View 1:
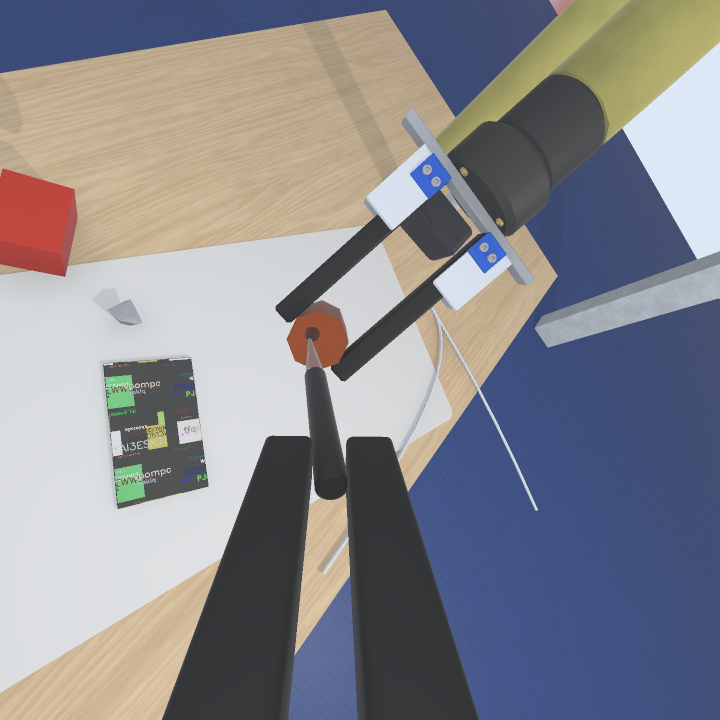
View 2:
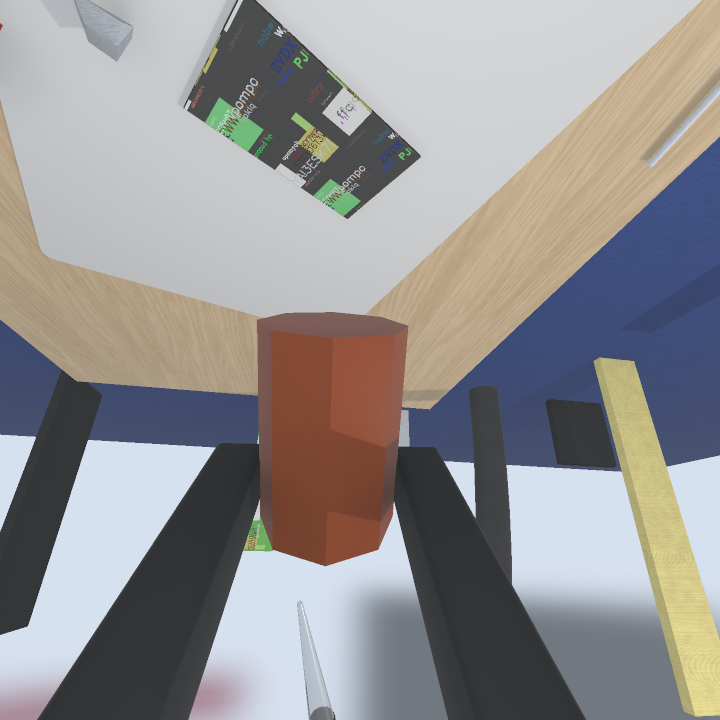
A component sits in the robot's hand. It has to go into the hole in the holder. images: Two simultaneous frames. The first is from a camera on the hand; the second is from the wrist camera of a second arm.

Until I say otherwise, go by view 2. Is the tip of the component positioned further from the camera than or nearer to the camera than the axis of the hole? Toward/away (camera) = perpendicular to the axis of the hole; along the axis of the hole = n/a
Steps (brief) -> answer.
Tip at (299, 602), hole at (307, 518)
Gap along the axis ≈ 26.8 mm
Pushed straight in, it lands at (300, 522)
Its miss has a component of 3.8 px nearer to the camera
Scale that way ≈ 2.39 px/mm
Offset = 3.8 / 2.39 = 1.6 mm
=> Nearer

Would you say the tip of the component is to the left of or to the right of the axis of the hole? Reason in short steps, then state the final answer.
Tip at (299, 602), hole at (307, 518)
Gap along the axis ≈ 26.8 mm
Pushed straight in, it lands at (300, 522)
Its miss has a component of 6.9 px to the left
Scale that way ≈ 3.73 px/mm
Offset = 6.9 / 3.73 = 1.8 mm
=> Left

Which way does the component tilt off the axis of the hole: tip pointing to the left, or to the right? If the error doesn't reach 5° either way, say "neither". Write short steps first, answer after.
Tip at (299, 602)
30 mm back along its center line: (314, 680)
If it were straight, that would be at (298, 682)
The difference has a component of 15.9 px to the right
At about 3.32 px/mm, that's 15.9 / 3.32 = 4.8 mm
Its tail end leans asin(4.8 / 30) = 9° that way, so its tip points to the left
=> Left
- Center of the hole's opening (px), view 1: (312, 334)
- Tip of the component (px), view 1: (309, 339)
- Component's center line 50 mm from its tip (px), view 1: (315, 379)
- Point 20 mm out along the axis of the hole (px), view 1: (310, 341)
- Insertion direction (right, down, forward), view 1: [-0.06, -0.25, 0.97]
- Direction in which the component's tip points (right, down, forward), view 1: [-0.16, -0.37, 0.92]
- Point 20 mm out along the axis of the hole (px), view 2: (306, 578)
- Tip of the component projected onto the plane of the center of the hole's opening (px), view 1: (312, 330)
